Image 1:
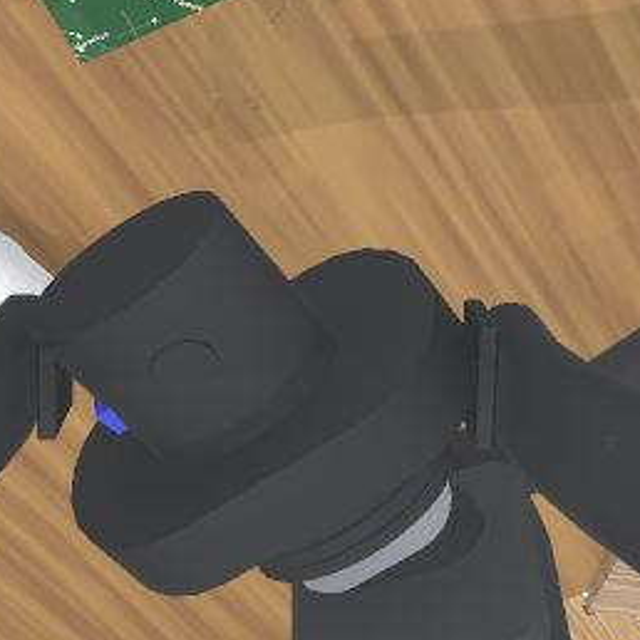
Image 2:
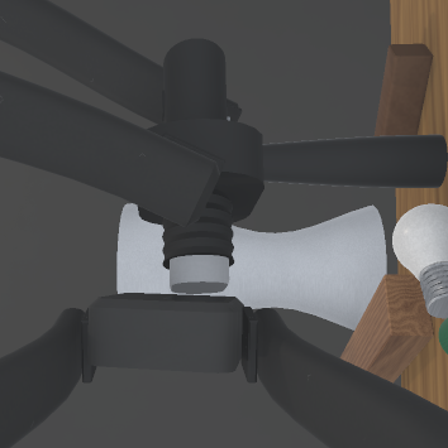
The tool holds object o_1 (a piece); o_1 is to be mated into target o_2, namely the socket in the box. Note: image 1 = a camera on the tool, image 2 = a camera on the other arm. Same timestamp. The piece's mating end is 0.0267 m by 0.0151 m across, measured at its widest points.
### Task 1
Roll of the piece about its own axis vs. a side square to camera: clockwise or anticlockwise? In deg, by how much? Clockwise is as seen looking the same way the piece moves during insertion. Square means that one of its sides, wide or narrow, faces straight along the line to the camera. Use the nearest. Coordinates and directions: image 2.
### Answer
3° anticlockwise

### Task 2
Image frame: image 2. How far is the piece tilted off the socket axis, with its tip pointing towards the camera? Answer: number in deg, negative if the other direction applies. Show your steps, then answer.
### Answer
If it were straight, the piece would be seen about 88° from end-on
It's seen about 97° from end-on
Its rear end leans 97 - 88 = 9° further from the camera, so its tip points nearer to the camera
So: 9

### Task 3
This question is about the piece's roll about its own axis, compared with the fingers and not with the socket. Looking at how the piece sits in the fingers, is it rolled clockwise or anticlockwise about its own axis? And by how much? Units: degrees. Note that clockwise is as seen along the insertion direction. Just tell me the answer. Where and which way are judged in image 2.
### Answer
12° anticlockwise

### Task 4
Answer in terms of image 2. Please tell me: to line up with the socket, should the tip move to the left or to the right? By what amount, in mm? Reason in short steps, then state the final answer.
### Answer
Tip at [198, 288], socket at [196, 298]
Gap along the axis ≈ 2.5 mm
Pushed straight in, it lands at [198, 297]
Its miss has a component of 1.5 px to the right
Scale that way ≈ 3.83 px/mm
Offset = 1.5 / 3.83 = 0.4 mm
So: 0.4 mm left

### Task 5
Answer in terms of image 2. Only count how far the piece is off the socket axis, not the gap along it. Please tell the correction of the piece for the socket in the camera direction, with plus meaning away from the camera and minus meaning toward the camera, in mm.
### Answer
-2.5 mm

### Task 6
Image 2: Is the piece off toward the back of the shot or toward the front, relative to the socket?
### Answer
Toward the back

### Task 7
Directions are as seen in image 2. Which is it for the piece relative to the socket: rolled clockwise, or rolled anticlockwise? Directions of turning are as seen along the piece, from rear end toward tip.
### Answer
Anticlockwise

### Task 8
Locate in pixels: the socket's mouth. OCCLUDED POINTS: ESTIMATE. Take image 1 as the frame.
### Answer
[397, 537]

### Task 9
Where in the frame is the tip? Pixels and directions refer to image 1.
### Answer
[375, 530]

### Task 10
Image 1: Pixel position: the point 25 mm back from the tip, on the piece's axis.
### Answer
[285, 436]

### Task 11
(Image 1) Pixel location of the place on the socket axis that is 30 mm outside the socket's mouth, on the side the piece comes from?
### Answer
[320, 401]

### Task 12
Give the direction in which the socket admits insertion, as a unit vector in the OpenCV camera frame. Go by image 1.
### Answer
[0.41, 0.75, 0.52]

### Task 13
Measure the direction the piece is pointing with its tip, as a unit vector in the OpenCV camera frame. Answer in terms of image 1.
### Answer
[0.55, 0.65, 0.53]

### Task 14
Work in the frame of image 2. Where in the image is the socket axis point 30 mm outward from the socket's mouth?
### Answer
[200, 182]

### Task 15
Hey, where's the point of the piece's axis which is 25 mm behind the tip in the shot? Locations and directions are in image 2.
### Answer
[196, 196]

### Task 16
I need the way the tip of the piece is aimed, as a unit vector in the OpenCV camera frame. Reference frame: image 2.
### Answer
[0.01, 0.99, -0.15]

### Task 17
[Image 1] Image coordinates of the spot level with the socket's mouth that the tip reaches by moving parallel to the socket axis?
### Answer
[381, 541]

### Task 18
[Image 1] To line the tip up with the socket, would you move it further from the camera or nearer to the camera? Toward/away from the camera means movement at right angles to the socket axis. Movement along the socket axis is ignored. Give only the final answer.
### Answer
Nearer

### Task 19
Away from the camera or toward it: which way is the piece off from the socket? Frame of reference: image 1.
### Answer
away
